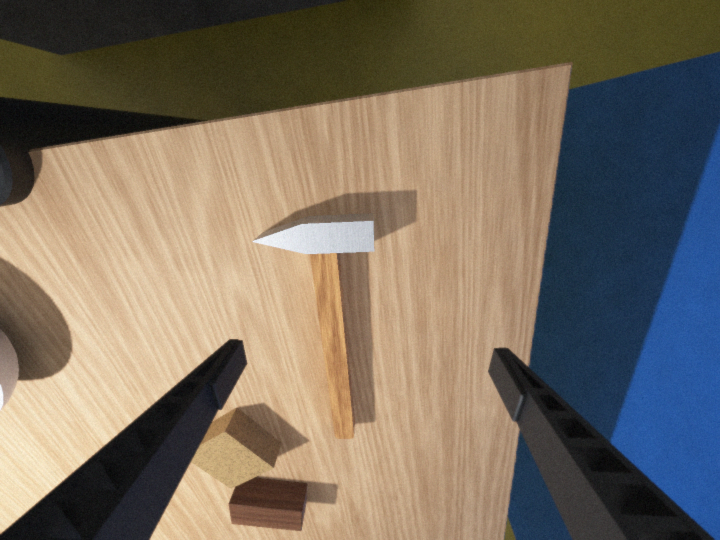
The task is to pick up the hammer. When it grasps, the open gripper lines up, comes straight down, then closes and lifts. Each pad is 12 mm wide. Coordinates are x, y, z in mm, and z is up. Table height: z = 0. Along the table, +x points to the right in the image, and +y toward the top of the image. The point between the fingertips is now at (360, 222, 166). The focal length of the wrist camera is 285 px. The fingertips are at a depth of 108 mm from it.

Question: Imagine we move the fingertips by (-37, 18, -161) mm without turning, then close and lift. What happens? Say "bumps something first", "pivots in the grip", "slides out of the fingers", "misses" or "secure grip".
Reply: slides out of the fingers

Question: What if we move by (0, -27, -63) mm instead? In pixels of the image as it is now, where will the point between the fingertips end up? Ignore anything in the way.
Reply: (367, 319)

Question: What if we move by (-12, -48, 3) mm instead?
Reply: (338, 444)

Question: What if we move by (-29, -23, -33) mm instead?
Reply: (311, 344)

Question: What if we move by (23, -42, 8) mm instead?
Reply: (420, 450)

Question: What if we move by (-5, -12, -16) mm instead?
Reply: (356, 351)

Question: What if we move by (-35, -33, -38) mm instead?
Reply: (303, 353)

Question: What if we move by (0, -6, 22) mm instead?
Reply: (365, 416)

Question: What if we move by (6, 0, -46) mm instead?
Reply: (378, 295)
